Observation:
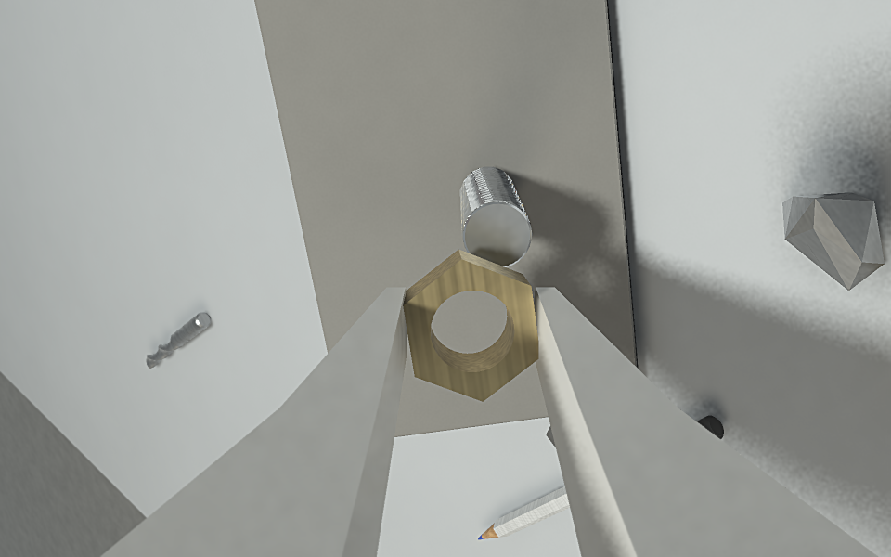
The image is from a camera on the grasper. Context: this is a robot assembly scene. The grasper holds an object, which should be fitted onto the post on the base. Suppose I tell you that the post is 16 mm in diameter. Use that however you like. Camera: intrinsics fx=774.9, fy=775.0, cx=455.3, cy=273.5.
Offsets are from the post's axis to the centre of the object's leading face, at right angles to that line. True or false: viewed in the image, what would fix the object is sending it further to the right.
True
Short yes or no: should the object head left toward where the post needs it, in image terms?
No
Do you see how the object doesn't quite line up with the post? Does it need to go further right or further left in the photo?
It needs to go further right.
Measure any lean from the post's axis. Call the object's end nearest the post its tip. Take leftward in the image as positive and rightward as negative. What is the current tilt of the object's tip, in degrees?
3°
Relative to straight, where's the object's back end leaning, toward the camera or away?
It's leaning toward the camera.
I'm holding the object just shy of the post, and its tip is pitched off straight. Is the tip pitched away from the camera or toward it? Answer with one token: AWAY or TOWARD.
AWAY
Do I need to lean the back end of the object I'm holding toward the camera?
No.
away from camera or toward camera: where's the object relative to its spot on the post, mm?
away from camera, 14.4 mm
